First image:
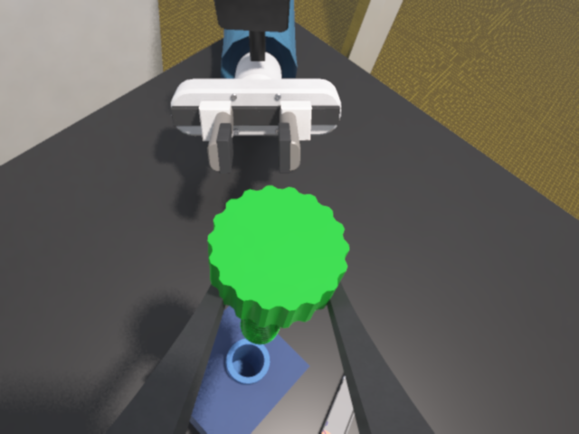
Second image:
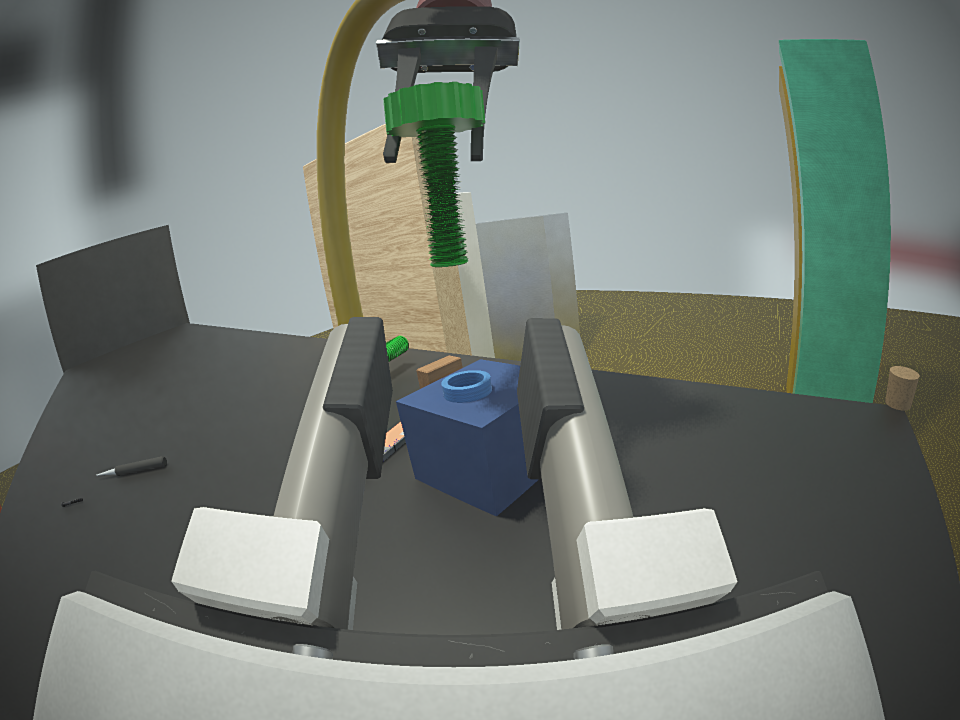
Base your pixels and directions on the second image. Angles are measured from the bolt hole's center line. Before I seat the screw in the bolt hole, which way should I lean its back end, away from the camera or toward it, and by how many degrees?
Away from the camera, by 3 degrees.

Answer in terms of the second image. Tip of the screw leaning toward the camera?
No

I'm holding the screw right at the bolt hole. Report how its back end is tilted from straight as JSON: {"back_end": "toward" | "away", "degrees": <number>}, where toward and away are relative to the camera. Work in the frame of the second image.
{"back_end": "toward", "degrees": 3}

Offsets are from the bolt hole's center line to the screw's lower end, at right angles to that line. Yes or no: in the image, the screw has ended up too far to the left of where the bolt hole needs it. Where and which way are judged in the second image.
No

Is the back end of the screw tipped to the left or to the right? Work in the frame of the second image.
right

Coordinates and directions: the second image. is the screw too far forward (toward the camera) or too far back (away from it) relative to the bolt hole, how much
too far forward, 3.6 mm

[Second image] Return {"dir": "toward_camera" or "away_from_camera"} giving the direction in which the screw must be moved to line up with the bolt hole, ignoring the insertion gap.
{"dir": "away_from_camera"}

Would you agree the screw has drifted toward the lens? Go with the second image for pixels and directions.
Yes
